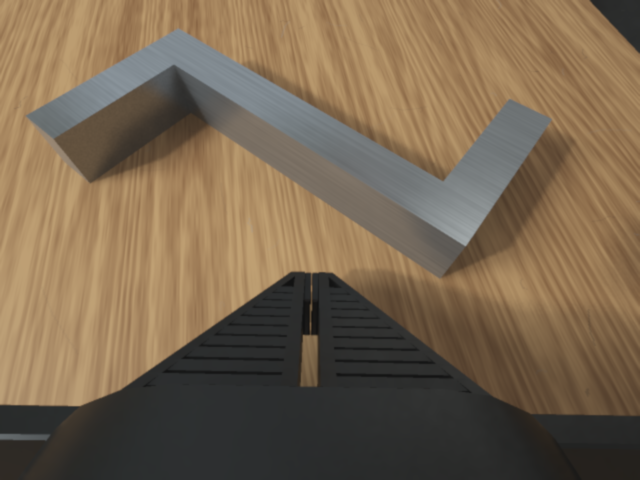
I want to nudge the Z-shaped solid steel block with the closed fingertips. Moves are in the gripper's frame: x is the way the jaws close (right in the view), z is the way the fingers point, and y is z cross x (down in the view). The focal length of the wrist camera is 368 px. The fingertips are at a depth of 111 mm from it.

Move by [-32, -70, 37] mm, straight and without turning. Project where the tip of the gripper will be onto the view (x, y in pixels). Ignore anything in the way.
[217, 31]

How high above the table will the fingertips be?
47 mm

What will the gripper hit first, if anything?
Nothing
